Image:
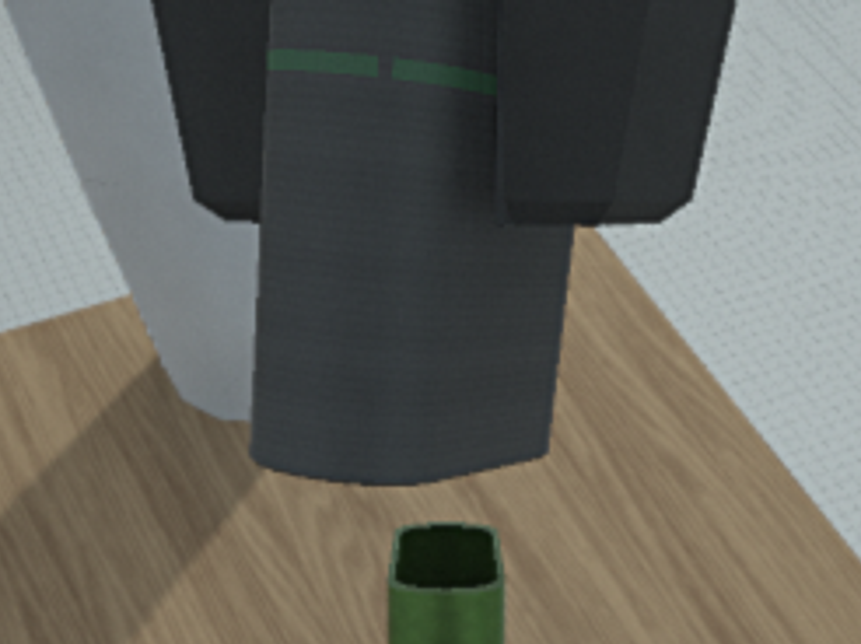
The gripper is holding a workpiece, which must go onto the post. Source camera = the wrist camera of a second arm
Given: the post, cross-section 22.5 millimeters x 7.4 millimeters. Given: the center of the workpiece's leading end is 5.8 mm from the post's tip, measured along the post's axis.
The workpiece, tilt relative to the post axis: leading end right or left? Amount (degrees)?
Left, 6 degrees
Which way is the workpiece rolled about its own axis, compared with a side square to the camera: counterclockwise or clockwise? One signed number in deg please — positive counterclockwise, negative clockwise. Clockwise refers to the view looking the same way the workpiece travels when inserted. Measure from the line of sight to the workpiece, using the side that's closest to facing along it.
-28
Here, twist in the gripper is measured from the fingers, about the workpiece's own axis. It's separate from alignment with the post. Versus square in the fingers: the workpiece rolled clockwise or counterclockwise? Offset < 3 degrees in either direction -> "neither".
neither
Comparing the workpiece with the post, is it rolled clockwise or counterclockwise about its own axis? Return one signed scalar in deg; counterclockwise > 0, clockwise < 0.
-28
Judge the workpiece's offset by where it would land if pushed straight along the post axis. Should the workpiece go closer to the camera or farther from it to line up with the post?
Closer
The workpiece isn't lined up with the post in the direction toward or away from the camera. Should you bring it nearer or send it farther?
Nearer
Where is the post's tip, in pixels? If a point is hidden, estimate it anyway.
(446, 554)
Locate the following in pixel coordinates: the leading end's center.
(408, 457)
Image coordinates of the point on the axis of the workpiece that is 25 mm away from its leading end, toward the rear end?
(443, 41)
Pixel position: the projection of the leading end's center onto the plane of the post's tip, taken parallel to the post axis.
(408, 542)
